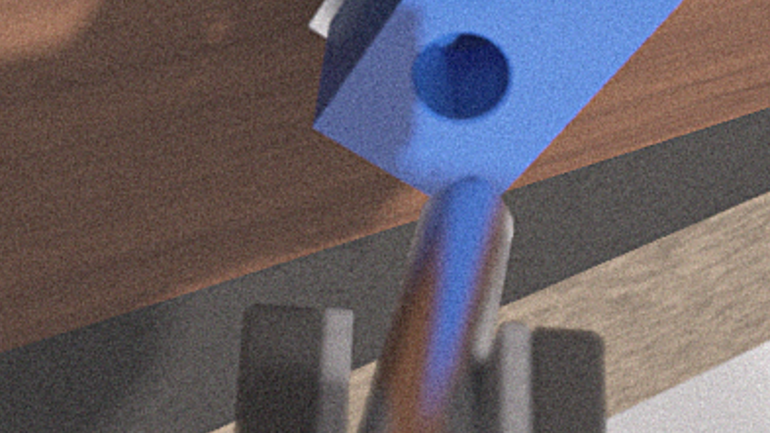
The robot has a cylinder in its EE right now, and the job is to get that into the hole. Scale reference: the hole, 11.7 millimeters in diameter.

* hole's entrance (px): [461, 79]
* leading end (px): [472, 195]
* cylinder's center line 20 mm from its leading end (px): [446, 306]
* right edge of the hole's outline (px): [509, 78]
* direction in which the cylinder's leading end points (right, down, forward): [0.20, -0.73, 0.66]
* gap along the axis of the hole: 22.4 mm
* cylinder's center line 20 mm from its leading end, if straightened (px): [471, 322]
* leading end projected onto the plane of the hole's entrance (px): [473, 81]
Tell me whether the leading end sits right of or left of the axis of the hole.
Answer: right
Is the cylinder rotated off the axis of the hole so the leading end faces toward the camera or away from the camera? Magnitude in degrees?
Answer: away, 5 deg
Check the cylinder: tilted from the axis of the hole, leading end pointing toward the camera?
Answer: no
